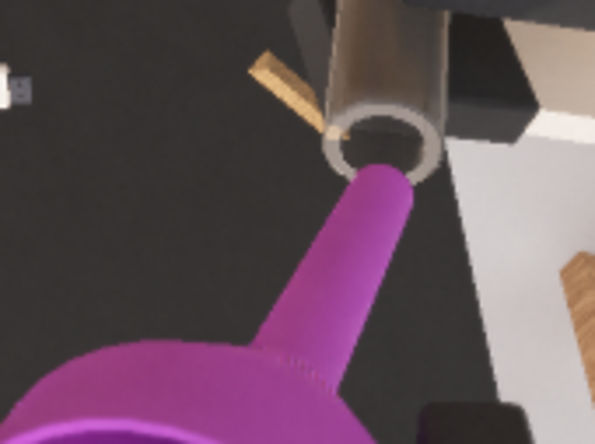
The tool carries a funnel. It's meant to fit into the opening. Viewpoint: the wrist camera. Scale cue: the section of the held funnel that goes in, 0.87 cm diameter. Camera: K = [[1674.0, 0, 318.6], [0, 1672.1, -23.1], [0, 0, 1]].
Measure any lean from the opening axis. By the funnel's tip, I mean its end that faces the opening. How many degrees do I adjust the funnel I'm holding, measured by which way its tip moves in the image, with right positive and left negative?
-11°
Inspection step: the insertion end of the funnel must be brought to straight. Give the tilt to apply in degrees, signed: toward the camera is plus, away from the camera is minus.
18°
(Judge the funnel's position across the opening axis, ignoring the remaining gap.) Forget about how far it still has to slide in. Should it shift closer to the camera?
No
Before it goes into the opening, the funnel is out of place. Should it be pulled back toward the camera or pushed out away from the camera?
Pushed out
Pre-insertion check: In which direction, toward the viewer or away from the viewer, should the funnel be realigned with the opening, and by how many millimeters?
Away from the viewer, 4.8 mm
